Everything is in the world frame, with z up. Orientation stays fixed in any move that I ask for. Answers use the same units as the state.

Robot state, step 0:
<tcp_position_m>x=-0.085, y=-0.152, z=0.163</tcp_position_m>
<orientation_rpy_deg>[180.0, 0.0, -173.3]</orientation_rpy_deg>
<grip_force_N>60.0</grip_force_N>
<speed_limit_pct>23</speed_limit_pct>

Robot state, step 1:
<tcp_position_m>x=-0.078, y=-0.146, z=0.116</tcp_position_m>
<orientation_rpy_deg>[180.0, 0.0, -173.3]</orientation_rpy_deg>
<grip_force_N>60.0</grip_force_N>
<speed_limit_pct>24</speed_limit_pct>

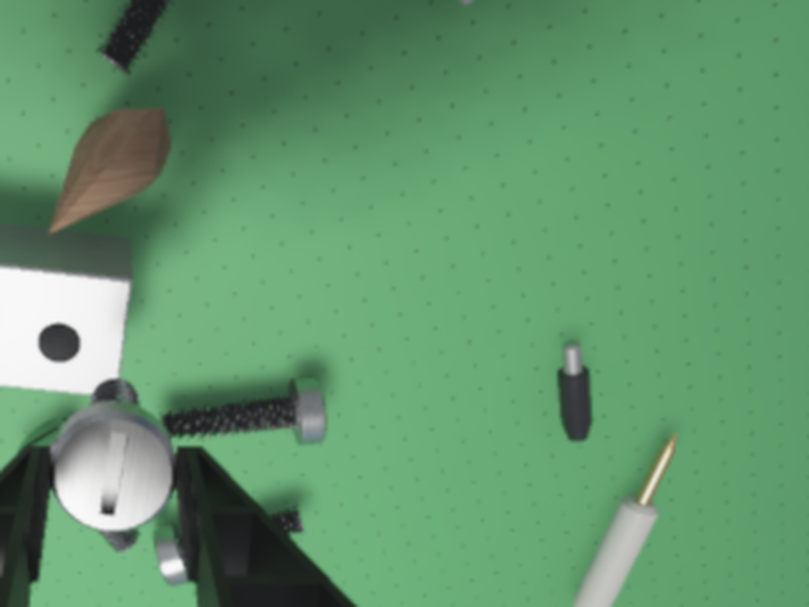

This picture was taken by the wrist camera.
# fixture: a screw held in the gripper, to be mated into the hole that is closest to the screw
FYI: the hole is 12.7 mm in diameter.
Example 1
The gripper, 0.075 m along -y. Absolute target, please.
x=-0.078, y=-0.221, z=0.116
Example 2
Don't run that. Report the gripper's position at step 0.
x=-0.085, y=-0.152, z=0.163
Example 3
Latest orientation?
[180.0, 0.0, -173.3]
